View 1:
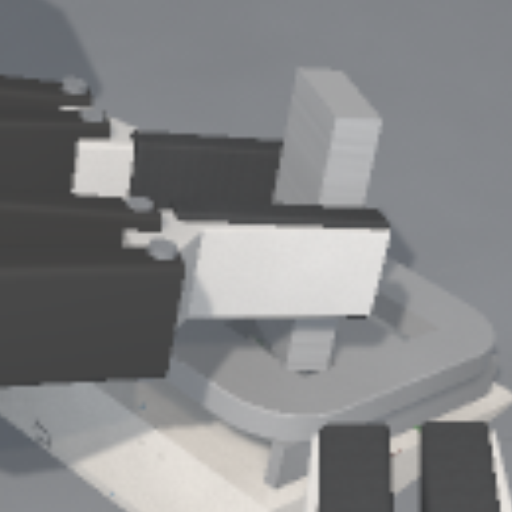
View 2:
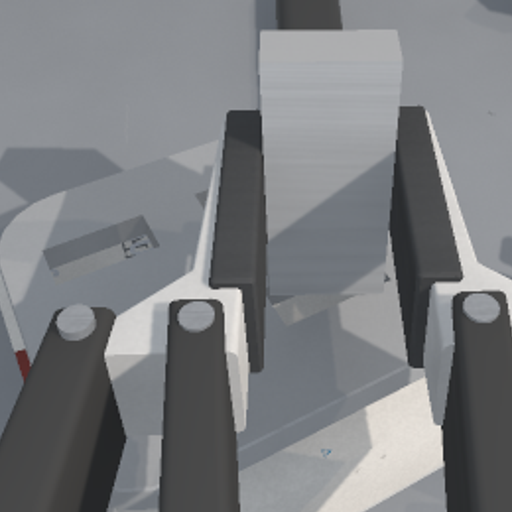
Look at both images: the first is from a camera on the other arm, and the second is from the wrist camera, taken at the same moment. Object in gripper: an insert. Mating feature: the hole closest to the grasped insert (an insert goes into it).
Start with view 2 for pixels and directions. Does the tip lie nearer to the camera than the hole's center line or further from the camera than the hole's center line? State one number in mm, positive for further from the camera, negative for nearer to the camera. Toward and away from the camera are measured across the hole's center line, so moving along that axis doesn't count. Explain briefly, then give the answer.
View 2: tip at [326, 276], hole at [326, 284]
View 1: tip at [288, 341], hole at [280, 343]
Let g be the gap along the axis, d the offset away from view 2's camera, and s the offset to the right in view 2
s ≈ -0.2 mm
In view 2 it looks 1.5 mm out along the axis: 0.67 g + 0.74 d = 1.5
In view 1 it looks 1.5 mm across the axis (right is positive): 0.92 d + 0.38 s = 1.5
Solving: g = 0.3 mm, d = 1.7 mm
Final answer: 1.7
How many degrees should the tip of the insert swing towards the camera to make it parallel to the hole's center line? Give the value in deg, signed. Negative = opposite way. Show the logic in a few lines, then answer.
If it were straight, the insert would be seen about 43° from end-on
It's seen about 41° from end-on
Its tail end leans 43 - 41 = 2° nearer to the camera, so its tip points further from the camera
Final answer: 2
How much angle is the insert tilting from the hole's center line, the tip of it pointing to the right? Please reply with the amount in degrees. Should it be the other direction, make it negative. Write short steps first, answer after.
Tip at [326, 276]
50 mm back along its center line: [329, 59]
If it were straight, that would be at [324, 55]
The difference has a component of 4.9 px to the right
At about 6.45 px/mm, that's 4.9 / 6.45 = 0.8 mm
Its tail end leans asin(0.8 / 50) = 1° that way, so its tip points to the left
Final answer: -1
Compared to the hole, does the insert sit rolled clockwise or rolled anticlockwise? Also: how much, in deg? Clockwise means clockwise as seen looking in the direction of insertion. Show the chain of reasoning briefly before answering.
Across its tip, its midline runs from [270, 277] to [381, 275]
Matched to the hole, that would run from [276, 297] to [372, 256]
So it's rolled about 28° clockwise
Final answer: 28° clockwise
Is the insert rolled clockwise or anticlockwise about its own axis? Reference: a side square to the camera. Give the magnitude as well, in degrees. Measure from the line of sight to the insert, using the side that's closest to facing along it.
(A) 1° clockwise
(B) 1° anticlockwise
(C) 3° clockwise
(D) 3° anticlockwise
D
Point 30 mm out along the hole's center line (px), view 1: [310, 206]
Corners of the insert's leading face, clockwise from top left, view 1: [251, 313], [292, 313], [326, 369], [284, 370]
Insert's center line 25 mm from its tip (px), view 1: [311, 229]
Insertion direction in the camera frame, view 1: [-0.23, 0.81, 0.54]
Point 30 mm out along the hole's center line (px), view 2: [326, 163]
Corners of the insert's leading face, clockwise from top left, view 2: [271, 260], [379, 258], [383, 293], [270, 295]
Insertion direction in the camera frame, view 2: [0.01, 0.80, 0.61]
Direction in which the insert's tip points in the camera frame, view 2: [-0.01, 0.78, 0.62]
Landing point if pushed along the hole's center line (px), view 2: [326, 278]
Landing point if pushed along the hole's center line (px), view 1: [288, 342]
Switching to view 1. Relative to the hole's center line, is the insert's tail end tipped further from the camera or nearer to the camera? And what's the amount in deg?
1° nearer
